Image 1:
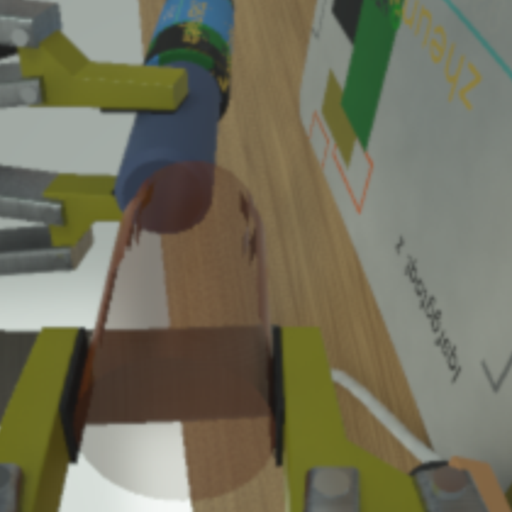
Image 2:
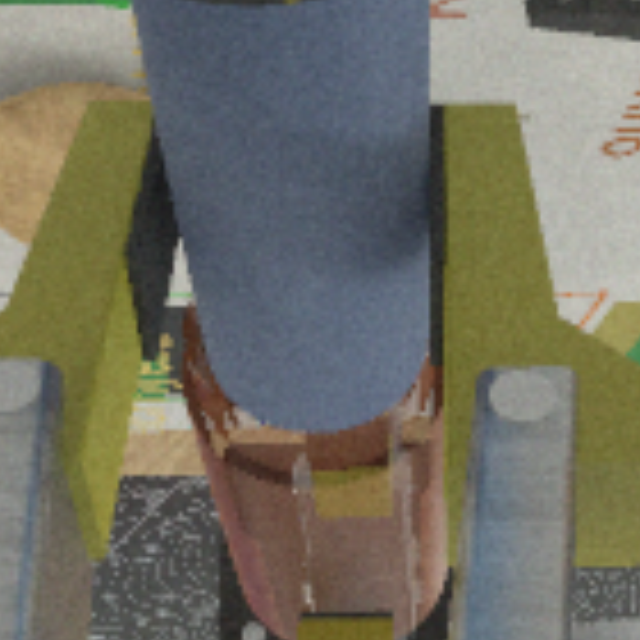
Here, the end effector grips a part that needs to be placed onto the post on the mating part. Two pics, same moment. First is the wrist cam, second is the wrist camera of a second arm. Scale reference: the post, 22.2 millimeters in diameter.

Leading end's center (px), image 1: (194, 216)
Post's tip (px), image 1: (162, 196)
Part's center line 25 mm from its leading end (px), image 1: (188, 280)
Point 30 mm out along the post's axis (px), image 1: (149, 271)
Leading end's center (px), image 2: (307, 318)
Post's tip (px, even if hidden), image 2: (318, 345)
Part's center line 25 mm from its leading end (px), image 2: (323, 426)
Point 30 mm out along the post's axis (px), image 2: (332, 475)
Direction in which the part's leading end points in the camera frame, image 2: [-0.02, -0.67, -0.74]
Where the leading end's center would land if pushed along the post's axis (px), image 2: (304, 285)
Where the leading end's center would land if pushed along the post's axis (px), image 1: (195, 202)

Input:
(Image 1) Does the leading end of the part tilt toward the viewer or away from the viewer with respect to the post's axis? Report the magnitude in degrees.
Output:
1° away

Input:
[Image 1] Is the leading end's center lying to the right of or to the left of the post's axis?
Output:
Right

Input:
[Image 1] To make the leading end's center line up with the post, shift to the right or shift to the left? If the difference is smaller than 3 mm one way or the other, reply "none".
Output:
Left
